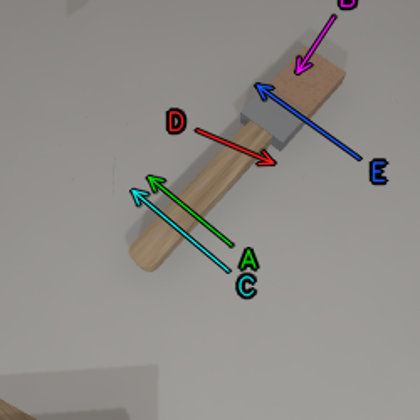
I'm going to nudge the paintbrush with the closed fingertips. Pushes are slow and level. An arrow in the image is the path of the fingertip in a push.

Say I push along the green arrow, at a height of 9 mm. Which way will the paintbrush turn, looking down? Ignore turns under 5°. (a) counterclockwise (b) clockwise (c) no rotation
b
